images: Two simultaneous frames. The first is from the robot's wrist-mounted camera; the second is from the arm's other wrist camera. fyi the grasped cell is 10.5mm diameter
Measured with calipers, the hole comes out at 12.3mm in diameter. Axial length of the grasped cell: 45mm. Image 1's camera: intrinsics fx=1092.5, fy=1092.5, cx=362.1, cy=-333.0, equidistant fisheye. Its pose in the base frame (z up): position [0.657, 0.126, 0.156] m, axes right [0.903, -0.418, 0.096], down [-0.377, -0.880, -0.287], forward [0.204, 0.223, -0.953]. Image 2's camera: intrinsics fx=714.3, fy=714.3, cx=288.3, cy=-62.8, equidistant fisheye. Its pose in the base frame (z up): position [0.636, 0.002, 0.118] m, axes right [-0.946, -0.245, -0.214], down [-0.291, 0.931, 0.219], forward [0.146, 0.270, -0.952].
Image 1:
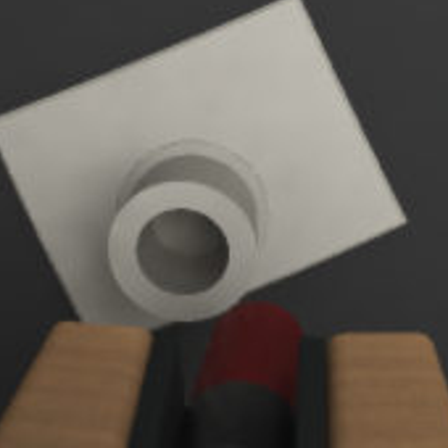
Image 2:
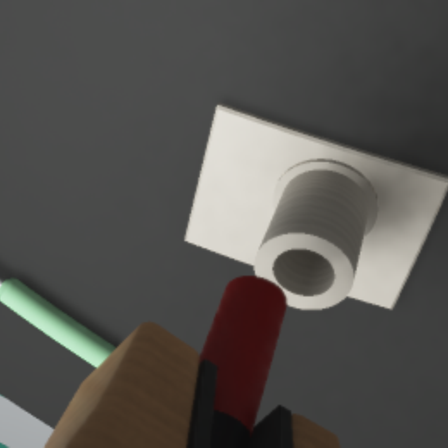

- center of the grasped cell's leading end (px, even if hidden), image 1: (258, 342)
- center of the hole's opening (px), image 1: (182, 252)
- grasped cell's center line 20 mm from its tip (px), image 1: (246, 401)
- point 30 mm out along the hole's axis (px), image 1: (164, 317)
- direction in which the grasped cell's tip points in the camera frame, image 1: [-0.03, 0.30, 0.95]
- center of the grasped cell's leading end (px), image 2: (256, 296)
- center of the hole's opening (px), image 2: (303, 273)
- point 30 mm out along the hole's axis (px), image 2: (266, 383)
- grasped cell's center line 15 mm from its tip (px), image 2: (235, 362)
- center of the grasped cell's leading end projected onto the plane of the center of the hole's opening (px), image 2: (283, 227)
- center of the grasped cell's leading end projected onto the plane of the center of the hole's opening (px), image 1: (257, 294)
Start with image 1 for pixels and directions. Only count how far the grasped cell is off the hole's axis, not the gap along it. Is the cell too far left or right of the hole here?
right
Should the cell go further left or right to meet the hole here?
left
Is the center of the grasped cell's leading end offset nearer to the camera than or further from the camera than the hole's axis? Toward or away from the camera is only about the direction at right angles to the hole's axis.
further
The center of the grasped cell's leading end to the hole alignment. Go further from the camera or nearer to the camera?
nearer
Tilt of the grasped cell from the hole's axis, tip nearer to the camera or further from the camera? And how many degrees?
0 degrees
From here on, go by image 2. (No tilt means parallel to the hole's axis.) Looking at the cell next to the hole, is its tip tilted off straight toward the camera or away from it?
Its tip is tilted off toward the camera.
